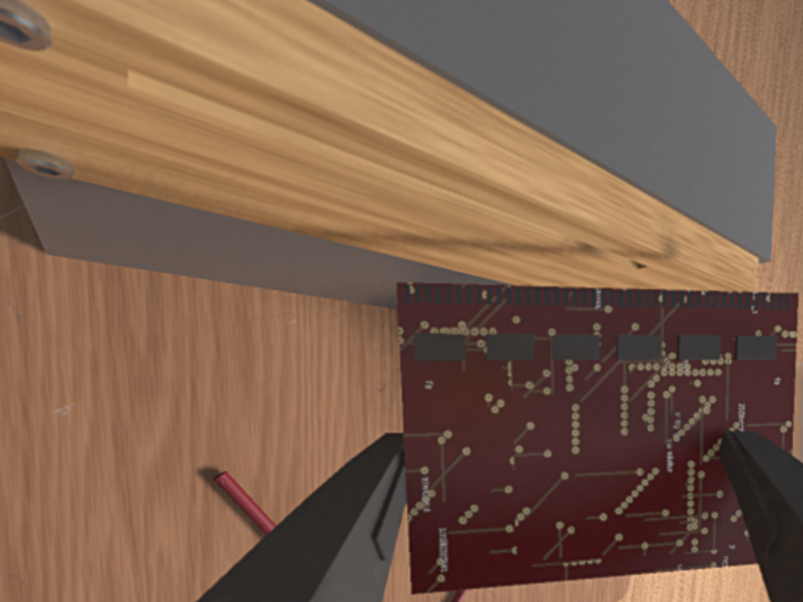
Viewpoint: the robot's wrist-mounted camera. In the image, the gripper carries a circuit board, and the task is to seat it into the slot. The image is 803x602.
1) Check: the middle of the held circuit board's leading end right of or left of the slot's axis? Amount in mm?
Right, 23.4 mm
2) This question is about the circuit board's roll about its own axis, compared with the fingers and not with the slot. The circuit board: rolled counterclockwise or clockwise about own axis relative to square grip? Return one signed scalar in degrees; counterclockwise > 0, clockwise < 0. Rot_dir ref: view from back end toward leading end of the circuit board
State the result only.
-9
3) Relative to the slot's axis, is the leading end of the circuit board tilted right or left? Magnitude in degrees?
Left, 1 deg
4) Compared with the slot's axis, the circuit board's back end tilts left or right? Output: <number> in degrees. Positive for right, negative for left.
1
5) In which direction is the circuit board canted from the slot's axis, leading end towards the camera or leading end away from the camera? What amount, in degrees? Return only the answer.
Towards, 2 deg
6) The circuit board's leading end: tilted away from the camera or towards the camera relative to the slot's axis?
Towards
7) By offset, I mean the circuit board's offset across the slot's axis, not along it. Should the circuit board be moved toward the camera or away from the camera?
toward the camera
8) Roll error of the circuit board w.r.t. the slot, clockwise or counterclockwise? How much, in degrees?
Counterclockwise, 34 deg
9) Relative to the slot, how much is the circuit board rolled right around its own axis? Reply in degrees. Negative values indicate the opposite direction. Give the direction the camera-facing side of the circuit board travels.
-34
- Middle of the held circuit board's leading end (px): (612, 288)
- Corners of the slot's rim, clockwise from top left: (137, 73), (647, 266), (636, 268), (136, 89)
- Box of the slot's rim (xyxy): [136, 73, 647, 268]
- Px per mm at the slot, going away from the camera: 2.6
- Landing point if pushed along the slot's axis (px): (613, 250)
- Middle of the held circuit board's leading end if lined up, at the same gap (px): (490, 259)
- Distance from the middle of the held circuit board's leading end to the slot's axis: 30.3 mm
